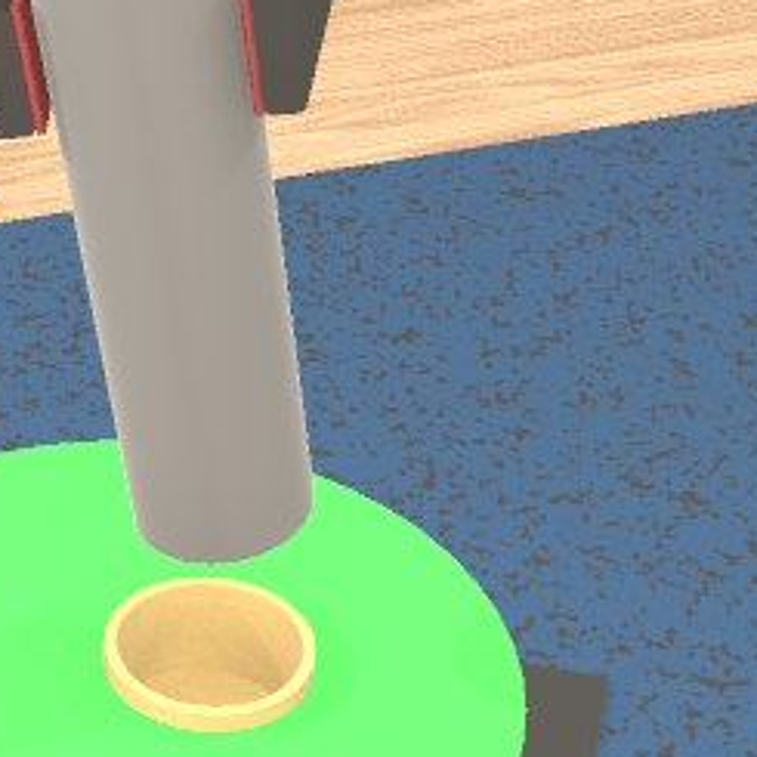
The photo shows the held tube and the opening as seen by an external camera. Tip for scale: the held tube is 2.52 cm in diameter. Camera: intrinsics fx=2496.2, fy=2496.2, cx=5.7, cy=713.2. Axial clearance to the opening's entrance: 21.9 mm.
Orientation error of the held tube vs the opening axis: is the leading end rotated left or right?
Right

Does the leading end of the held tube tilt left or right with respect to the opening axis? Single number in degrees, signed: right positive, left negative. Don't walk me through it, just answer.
+11

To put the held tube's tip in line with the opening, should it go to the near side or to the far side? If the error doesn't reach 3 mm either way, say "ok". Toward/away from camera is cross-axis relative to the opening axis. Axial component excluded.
Near side

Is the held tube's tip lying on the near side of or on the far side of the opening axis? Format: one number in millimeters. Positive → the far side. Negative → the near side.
+4.6

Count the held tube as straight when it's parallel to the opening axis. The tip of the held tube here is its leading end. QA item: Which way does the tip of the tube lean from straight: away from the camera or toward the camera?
The tip leans 4° away from the camera.
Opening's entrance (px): (209, 643)
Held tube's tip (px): (223, 503)
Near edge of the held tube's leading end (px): (219, 564)
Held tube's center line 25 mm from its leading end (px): (199, 360)
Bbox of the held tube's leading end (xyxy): [134, 444, 314, 564]
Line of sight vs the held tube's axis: 50°
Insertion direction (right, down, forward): [-0.01, 0.74, 0.67]
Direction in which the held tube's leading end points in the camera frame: [0.19, 0.70, 0.69]
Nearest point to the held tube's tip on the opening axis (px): (220, 523)
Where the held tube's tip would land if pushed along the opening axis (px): (213, 623)
